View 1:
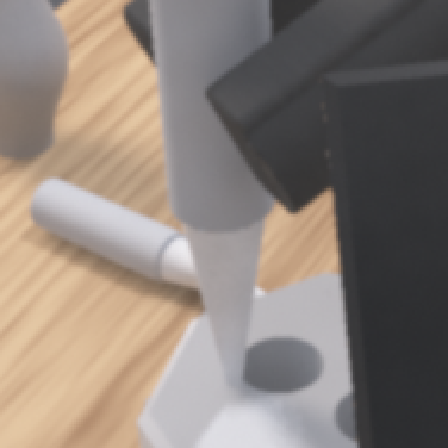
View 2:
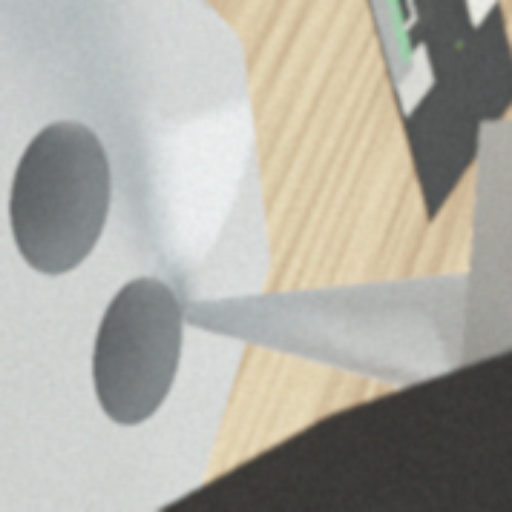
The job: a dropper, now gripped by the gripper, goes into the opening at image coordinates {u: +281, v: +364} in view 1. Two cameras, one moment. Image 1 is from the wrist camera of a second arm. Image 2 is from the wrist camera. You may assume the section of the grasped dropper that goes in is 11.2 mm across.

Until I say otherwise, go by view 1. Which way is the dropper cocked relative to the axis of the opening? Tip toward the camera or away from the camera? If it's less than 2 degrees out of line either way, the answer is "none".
none
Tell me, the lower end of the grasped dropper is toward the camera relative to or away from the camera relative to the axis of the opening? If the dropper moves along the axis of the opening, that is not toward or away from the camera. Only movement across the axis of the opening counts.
Toward
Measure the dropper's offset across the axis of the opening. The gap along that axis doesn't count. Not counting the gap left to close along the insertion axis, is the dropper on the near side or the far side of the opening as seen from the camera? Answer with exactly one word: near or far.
near
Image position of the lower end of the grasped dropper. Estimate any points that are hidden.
(233, 381)
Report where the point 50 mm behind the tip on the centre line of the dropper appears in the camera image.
(213, 64)
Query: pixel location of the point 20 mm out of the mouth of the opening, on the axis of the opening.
(276, 251)
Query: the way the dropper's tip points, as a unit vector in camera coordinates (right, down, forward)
[0.02, 0.73, 0.68]
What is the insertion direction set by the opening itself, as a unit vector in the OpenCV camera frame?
[0.03, 0.74, 0.68]
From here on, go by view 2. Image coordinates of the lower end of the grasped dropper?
(192, 313)
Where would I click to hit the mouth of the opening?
(139, 350)
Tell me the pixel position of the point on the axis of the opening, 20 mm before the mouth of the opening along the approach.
(341, 372)
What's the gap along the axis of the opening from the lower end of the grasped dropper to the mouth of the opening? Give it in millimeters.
0.2 mm
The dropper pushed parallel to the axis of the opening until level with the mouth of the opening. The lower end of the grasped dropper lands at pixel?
(190, 313)
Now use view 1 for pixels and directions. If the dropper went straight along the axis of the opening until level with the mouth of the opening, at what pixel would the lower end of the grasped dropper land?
(233, 382)
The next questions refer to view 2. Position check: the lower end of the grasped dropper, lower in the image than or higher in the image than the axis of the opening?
Higher
